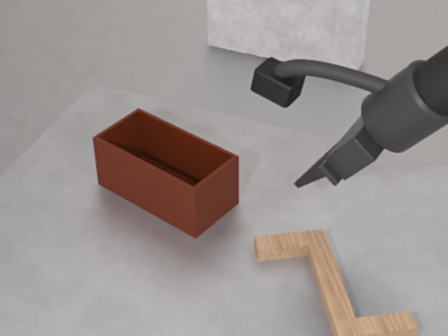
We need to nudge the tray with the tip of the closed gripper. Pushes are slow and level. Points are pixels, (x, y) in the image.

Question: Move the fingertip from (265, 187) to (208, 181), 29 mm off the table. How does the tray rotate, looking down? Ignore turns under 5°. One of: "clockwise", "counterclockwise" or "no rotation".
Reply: no rotation

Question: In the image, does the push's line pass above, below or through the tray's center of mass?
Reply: Through it

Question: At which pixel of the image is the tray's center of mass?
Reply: (166, 175)

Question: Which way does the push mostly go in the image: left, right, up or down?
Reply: left
